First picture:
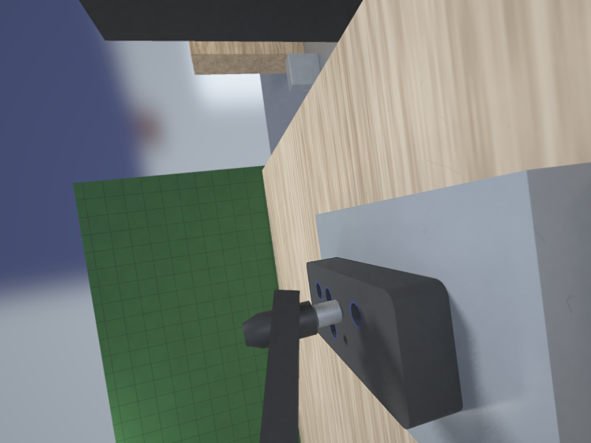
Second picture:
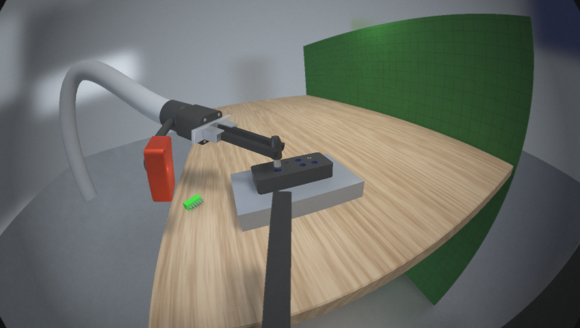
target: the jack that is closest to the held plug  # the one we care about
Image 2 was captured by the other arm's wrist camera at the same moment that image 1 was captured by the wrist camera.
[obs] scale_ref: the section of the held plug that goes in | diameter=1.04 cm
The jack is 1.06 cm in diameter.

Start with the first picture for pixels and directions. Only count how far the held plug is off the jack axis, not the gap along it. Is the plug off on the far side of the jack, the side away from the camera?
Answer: No
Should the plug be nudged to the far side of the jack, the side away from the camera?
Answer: Yes
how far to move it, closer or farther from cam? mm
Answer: farther, 2.5 mm
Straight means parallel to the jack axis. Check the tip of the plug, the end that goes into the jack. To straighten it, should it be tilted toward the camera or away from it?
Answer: Away from it
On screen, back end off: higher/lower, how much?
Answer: Lower, 2°
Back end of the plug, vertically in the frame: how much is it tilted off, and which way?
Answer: 2°, down
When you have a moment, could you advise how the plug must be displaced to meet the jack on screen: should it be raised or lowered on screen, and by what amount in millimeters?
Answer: Lowered, 3.3 mm
